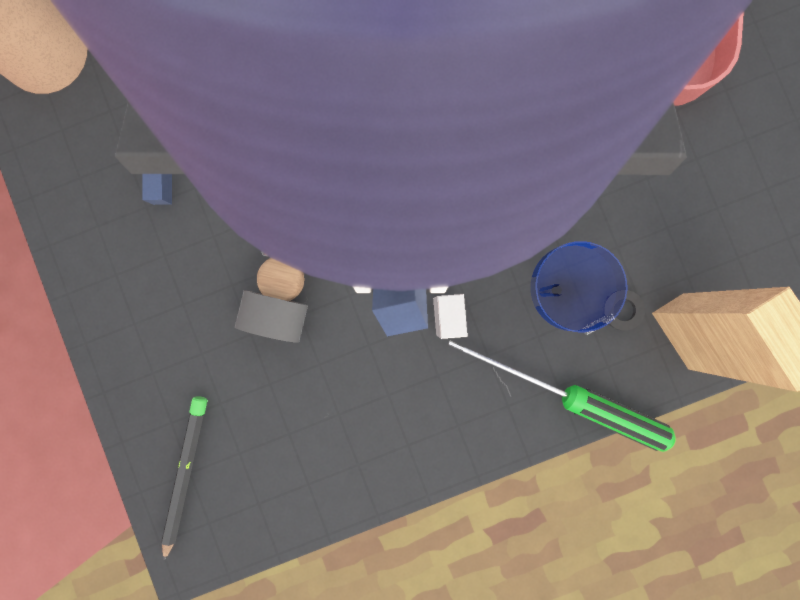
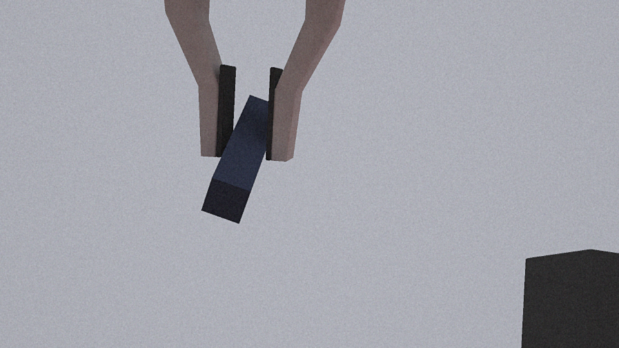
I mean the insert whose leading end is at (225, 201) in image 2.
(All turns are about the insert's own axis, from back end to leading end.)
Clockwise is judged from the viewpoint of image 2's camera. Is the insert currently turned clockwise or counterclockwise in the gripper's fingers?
Clockwise
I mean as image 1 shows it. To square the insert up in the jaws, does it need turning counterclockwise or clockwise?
Clockwise
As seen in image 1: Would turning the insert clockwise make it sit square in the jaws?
Yes
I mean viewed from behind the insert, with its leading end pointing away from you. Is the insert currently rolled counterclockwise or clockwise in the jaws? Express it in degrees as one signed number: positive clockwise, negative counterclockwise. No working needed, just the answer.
-18
